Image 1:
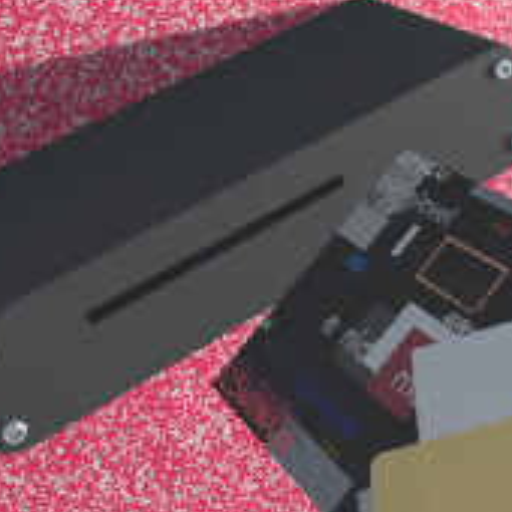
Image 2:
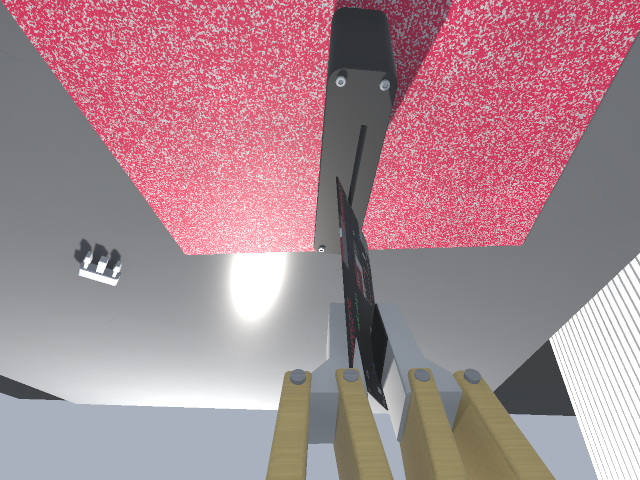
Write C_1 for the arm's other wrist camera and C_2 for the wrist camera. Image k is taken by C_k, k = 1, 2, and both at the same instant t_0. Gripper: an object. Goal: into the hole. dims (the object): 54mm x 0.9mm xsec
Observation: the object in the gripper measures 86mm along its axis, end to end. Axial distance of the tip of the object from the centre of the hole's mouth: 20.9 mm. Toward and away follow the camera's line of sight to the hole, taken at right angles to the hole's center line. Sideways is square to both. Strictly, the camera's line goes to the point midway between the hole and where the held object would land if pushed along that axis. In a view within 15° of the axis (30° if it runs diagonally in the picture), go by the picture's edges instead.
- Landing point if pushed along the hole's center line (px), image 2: (353, 184)
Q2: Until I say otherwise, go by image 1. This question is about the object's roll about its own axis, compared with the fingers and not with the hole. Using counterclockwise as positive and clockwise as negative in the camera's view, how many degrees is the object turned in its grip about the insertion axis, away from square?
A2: +24°
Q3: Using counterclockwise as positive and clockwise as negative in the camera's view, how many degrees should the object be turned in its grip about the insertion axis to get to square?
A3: -24°
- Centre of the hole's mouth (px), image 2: (355, 171)
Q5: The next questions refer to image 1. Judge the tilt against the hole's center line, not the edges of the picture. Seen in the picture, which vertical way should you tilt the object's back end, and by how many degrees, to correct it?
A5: Down, 2°
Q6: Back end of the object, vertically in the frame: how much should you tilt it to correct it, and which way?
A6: 2°, down
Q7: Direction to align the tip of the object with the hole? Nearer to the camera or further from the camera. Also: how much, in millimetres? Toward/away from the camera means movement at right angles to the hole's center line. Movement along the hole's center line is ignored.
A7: Nearer, 4 mm
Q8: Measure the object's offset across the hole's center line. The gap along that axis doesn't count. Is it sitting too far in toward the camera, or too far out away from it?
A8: Too far out away from it
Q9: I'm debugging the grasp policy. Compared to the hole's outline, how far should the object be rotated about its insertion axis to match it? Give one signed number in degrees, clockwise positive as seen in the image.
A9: 24°
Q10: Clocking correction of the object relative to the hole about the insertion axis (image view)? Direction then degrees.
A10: CW 24 deg
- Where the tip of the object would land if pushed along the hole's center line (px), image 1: (262, 224)
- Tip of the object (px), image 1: (311, 265)
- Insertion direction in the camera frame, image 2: [0.05, -0.80, 0.60]
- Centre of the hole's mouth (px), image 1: (221, 246)
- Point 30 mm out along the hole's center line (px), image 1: (291, 310)
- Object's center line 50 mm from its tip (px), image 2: (362, 304)
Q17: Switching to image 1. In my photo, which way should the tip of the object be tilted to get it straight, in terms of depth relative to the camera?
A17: Toward the camera
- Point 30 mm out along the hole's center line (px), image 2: (356, 215)
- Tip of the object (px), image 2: (353, 213)
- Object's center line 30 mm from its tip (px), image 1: (394, 327)
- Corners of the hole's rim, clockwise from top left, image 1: (84, 313), (341, 173), (345, 185), (90, 326)
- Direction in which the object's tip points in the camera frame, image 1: [-0.50, -0.23, 0.84]
